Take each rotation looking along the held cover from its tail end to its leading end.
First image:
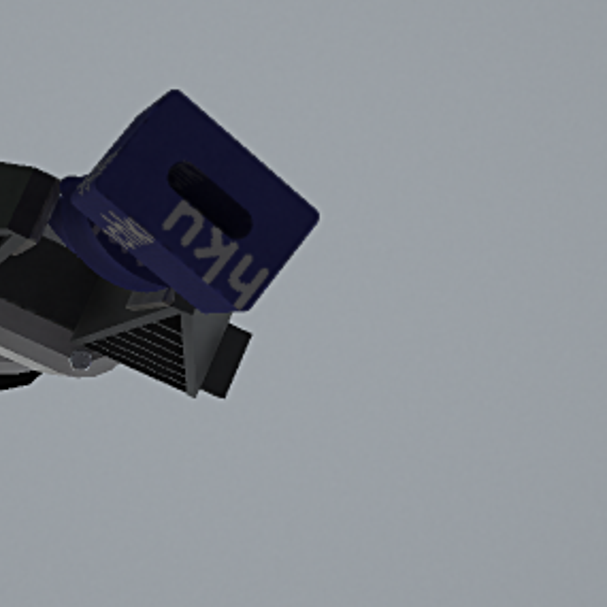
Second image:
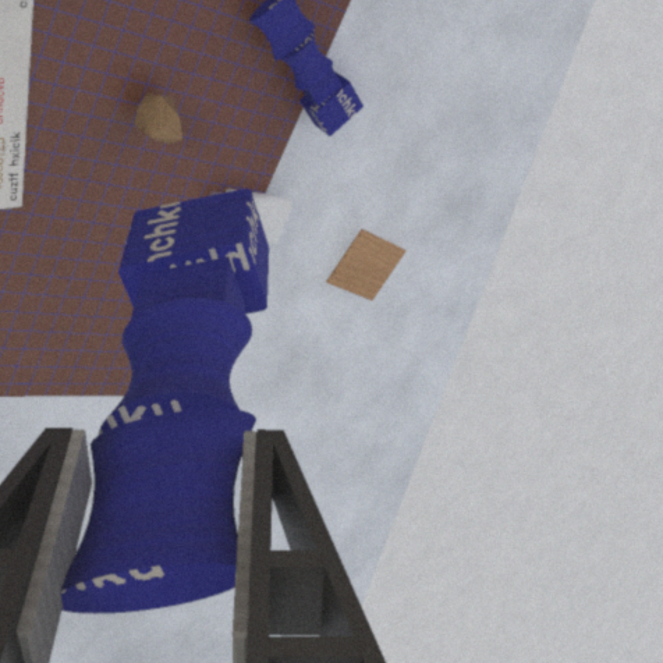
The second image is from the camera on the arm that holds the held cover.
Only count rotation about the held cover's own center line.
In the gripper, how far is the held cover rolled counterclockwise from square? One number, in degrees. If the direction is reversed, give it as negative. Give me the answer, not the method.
15
